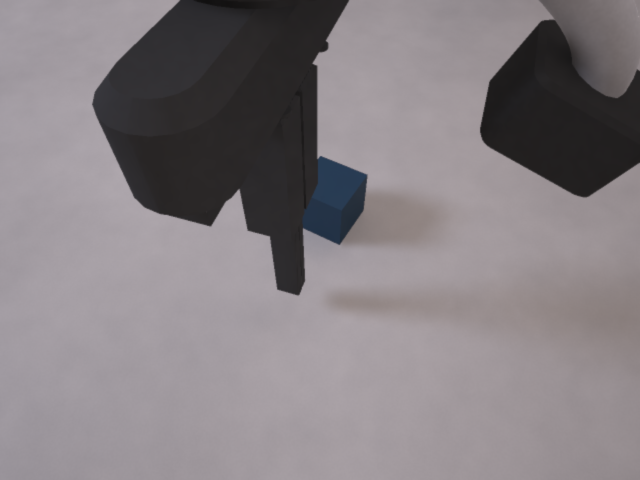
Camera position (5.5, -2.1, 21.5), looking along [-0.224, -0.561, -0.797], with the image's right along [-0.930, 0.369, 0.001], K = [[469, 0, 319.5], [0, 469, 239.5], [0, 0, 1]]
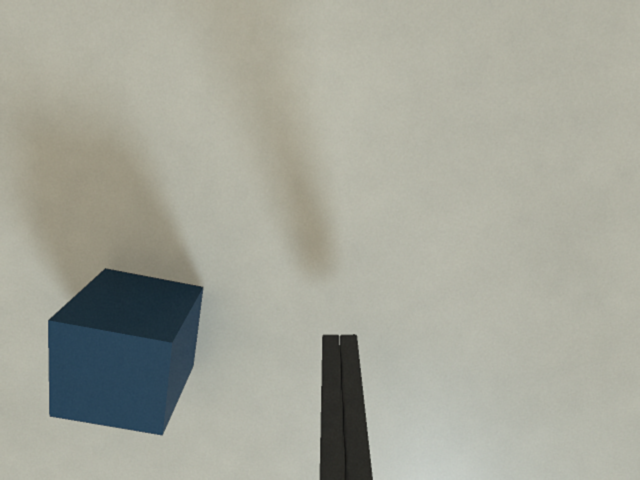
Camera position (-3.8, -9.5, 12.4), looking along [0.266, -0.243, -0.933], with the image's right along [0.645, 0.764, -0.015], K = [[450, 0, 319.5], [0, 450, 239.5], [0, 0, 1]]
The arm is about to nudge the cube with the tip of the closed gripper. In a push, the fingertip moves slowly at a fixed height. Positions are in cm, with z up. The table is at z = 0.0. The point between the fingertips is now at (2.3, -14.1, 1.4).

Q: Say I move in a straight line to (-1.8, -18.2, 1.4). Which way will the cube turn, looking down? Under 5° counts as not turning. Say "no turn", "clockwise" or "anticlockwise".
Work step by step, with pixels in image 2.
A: The push goes from (339, 349) to (140, 334).
In image 2, it goes mostly left.
The center of mass is at (132, 346).
The push's line passes above the center of mass.
Pushing left, above the center of mass, turns it counterclockwise.
Answer: anticlockwise
